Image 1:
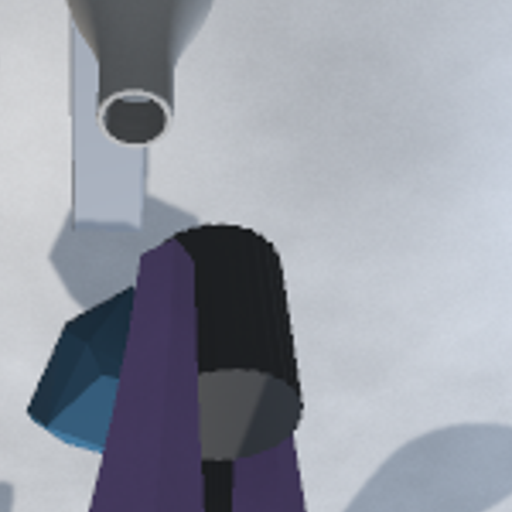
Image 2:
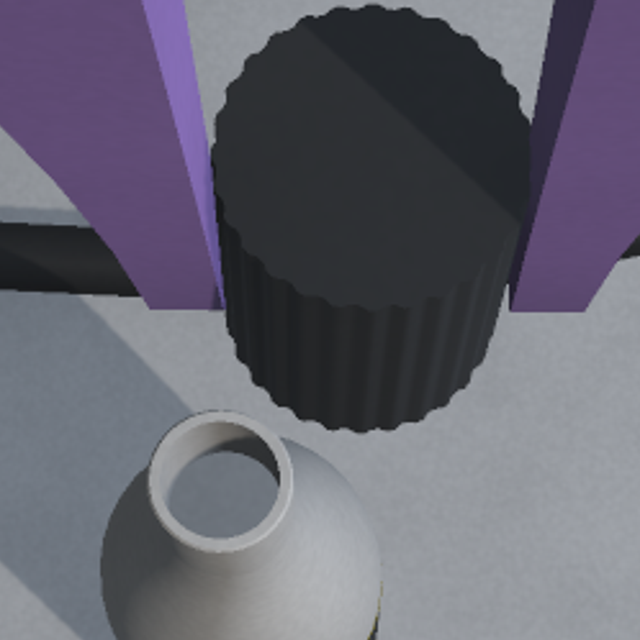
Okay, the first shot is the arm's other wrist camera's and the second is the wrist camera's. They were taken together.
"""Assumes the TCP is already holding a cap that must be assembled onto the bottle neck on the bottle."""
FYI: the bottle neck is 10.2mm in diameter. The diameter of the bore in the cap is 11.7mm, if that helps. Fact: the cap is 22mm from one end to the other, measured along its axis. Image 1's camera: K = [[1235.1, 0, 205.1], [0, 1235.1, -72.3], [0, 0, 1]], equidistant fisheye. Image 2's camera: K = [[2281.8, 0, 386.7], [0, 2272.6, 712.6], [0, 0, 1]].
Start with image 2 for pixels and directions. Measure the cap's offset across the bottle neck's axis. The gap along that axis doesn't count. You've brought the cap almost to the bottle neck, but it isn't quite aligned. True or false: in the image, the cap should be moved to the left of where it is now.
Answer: True

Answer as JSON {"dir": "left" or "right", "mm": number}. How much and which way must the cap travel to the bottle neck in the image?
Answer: {"dir": "left", "mm": 9.5}

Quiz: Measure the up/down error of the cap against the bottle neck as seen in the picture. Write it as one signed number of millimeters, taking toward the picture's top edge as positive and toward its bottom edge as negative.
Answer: +5.6 mm

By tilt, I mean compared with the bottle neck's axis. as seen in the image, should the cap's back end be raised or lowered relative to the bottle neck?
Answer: it should be lowered.

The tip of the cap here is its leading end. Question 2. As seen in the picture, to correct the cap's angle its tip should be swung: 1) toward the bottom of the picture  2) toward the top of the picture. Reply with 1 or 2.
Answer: 2
